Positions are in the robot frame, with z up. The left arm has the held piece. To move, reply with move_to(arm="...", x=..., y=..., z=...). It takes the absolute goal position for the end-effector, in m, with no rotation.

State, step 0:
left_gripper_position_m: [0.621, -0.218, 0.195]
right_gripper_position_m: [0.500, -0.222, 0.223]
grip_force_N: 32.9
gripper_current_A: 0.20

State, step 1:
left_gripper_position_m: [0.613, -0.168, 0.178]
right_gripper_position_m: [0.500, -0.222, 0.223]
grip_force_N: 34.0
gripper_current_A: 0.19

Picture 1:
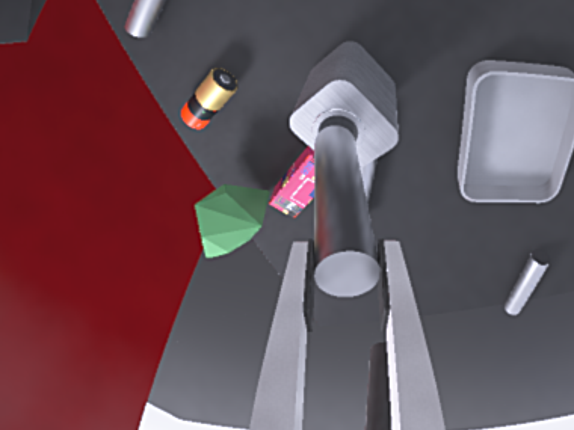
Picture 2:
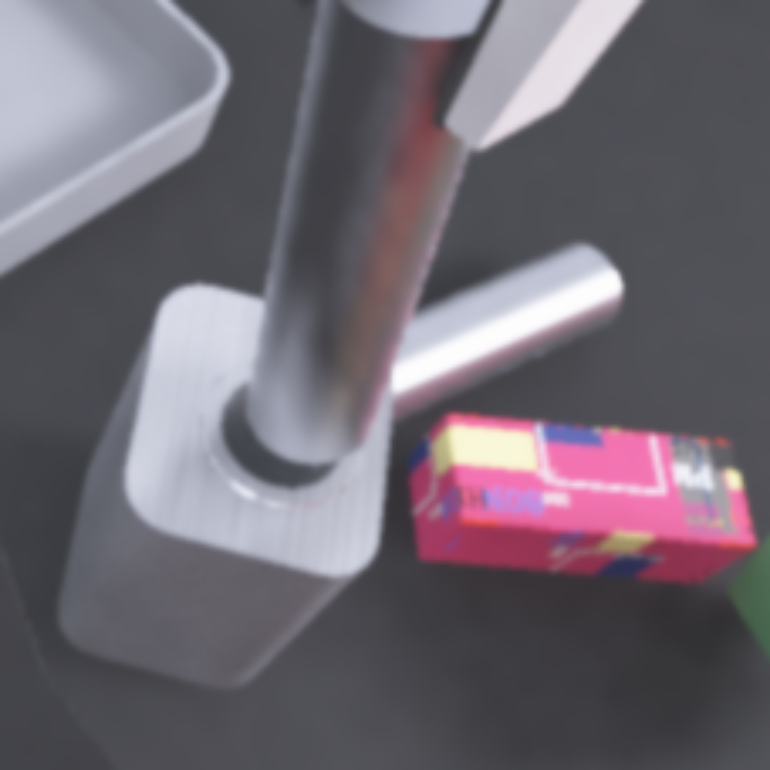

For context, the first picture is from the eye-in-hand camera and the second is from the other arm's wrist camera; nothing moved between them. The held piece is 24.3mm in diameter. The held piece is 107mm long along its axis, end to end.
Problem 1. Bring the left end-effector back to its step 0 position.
move_to(arm="left", x=0.621, y=-0.218, z=0.195)
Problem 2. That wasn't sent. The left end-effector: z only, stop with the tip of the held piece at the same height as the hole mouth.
move_to(arm="left", x=0.613, y=-0.168, z=0.168)
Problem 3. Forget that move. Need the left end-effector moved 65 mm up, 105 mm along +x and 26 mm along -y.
move_to(arm="left", x=0.718, y=-0.194, z=0.243)
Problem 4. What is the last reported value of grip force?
34.0 N
